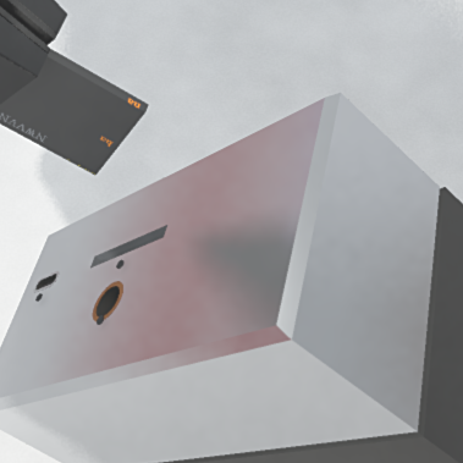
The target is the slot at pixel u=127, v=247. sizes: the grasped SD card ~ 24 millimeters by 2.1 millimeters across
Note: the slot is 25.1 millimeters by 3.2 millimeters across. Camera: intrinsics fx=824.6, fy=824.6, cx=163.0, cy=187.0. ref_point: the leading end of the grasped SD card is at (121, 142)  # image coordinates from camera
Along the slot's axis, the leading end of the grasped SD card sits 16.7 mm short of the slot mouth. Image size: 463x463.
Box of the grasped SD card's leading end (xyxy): [95, 104, 149, 175]
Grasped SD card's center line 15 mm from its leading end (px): (53, 104)
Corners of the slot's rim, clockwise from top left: (94, 256), (168, 224), (163, 237), (90, 268)
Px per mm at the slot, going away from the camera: 2.0
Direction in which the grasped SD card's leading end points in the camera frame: [0.86, 0.47, 0.21]
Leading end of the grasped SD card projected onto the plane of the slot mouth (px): (182, 189)
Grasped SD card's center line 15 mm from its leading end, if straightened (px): (61, 95)
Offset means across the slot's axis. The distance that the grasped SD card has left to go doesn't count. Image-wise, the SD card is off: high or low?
High
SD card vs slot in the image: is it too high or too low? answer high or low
high
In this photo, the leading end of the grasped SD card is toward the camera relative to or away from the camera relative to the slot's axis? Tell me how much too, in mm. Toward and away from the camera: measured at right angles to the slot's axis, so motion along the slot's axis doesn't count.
4.7 mm toward
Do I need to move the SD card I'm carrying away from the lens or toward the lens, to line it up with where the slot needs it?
I need to move it away from the lens.
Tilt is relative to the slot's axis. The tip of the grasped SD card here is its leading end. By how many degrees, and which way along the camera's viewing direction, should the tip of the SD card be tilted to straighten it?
12° away from the camera
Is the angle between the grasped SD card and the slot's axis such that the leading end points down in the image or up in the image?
Up
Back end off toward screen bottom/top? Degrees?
Toward screen bottom, 8°
